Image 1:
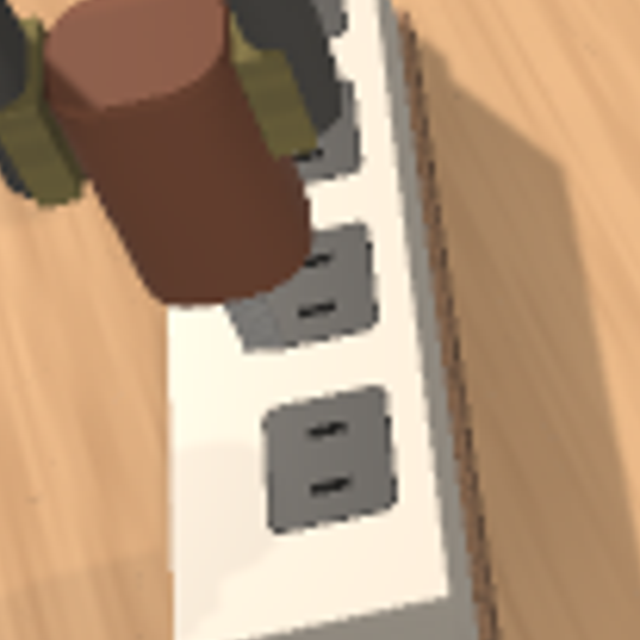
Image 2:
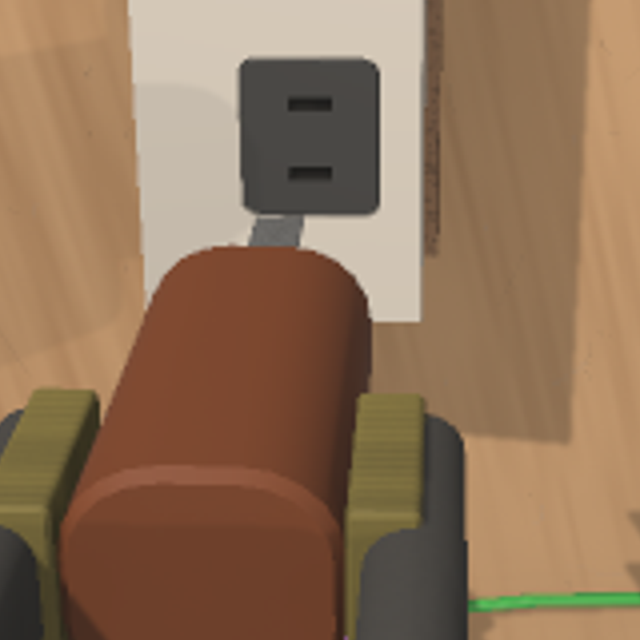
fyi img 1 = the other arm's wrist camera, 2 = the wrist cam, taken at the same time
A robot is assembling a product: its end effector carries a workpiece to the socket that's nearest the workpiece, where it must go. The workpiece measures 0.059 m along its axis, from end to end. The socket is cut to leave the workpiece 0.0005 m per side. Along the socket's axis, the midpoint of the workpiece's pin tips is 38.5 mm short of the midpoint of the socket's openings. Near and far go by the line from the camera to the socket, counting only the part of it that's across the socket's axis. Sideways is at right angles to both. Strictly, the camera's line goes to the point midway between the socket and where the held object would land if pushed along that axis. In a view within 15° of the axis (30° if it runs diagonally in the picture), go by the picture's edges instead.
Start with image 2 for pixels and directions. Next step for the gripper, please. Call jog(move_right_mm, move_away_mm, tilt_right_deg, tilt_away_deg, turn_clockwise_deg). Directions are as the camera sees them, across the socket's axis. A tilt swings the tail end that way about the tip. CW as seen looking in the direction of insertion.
jog(0.0, 0.0, 0, 0, 0)
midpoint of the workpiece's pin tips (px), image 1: [263, 318]
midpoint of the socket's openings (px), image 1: [328, 457]
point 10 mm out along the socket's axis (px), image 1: [313, 423]
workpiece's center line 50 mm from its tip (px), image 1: [157, 88]
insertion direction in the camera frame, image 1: [0.13, 0.58, 0.80]
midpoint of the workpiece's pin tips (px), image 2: [281, 261]
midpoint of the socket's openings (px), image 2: [310, 139]
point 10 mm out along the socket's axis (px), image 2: [303, 166]
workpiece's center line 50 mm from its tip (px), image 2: [218, 527]
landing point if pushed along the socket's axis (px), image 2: [310, 139]
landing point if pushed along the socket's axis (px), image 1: [328, 457]
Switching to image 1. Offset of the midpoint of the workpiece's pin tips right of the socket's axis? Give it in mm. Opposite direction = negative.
0.0
